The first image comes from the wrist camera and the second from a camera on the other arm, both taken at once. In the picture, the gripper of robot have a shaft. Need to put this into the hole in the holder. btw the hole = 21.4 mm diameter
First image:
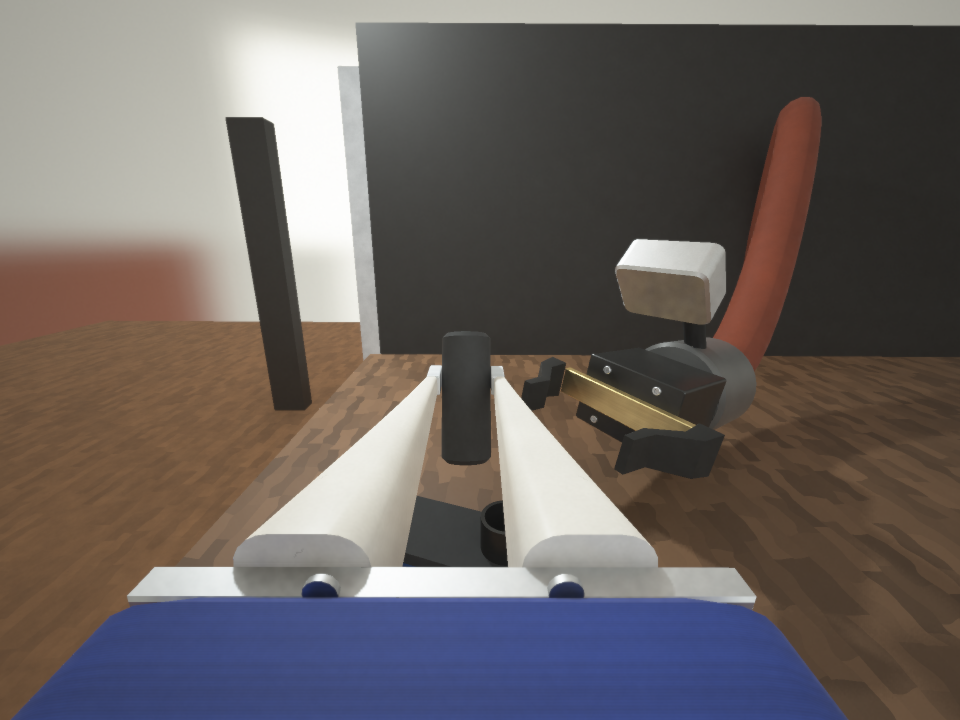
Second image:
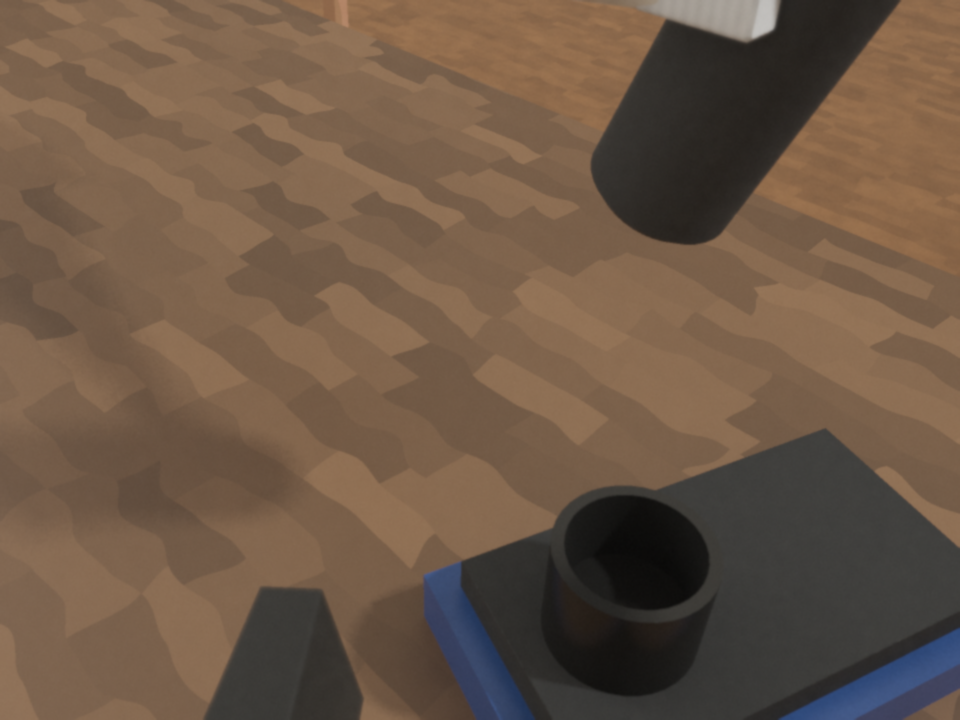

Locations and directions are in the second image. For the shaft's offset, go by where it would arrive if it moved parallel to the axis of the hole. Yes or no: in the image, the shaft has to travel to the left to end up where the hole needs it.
No
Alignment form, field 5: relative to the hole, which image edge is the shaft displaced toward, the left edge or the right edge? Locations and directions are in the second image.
Left edge
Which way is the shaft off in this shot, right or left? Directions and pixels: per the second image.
It's off to the left.
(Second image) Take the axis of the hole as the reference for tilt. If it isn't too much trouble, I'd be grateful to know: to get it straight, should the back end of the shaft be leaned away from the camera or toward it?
Away
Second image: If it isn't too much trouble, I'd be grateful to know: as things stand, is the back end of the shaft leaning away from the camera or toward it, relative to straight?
Toward
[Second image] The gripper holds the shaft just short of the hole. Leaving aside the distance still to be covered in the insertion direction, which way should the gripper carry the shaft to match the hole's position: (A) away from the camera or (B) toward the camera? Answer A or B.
B
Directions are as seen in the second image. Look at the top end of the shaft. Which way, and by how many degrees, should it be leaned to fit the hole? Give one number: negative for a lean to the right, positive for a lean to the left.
+19°
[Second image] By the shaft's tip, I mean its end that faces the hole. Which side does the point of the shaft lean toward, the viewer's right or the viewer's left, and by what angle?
The viewer's left, 19°
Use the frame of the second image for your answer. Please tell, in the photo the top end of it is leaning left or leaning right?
right
